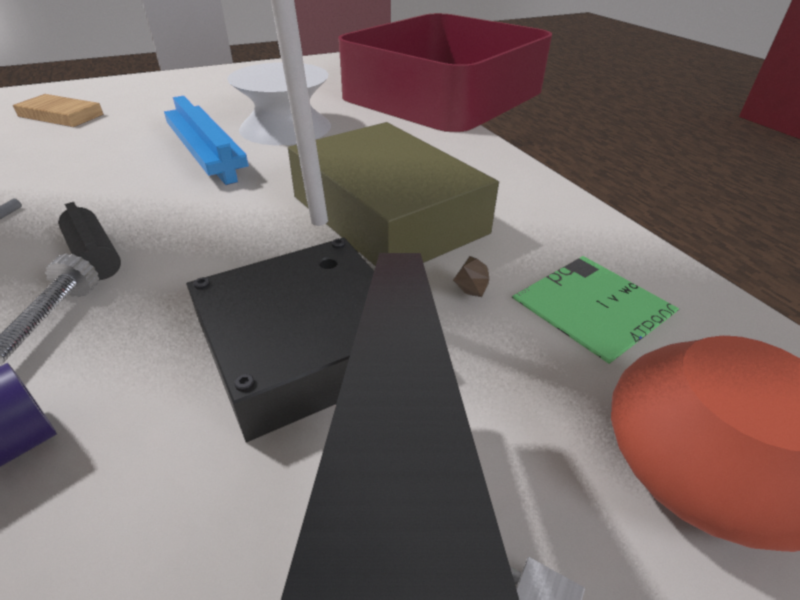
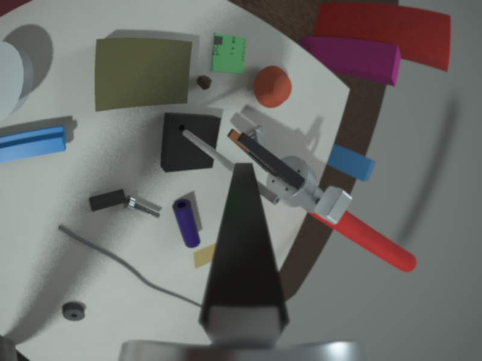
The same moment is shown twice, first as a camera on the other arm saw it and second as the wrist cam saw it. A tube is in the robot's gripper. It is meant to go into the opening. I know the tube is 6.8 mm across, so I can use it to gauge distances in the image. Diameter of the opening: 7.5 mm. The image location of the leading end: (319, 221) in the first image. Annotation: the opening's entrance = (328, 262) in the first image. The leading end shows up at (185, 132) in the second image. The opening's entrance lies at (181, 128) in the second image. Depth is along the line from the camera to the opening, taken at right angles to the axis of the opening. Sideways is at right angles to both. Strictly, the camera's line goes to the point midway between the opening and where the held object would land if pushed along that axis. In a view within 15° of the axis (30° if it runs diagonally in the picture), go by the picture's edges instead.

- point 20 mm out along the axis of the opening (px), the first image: (324, 222)
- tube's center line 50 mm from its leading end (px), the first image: (298, 96)
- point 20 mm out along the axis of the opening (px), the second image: (188, 132)
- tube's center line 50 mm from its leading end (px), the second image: (208, 149)
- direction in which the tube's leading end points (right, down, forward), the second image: [-0.62, -0.46, 0.64]
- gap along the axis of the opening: 19.0 mm
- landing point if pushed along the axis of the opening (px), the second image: (179, 128)
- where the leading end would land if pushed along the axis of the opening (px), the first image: (323, 259)
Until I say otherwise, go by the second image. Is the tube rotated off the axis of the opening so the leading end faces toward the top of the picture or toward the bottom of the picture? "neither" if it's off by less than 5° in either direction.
neither
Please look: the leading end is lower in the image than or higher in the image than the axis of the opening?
lower
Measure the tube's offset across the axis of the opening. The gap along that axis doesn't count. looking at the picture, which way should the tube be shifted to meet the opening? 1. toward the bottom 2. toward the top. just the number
2
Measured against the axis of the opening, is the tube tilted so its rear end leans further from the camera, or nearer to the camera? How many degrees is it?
further, 2°
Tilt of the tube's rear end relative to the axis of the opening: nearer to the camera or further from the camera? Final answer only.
further
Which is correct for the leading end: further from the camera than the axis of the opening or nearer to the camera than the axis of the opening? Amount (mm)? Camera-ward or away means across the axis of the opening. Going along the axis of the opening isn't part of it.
nearer, 2.7 mm
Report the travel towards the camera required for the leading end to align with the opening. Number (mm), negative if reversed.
-2.7
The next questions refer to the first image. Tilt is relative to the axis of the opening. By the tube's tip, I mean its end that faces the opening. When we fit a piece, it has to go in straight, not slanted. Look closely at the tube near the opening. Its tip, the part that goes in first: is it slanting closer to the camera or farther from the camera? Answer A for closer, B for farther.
B
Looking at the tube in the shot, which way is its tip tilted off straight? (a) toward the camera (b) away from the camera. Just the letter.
b
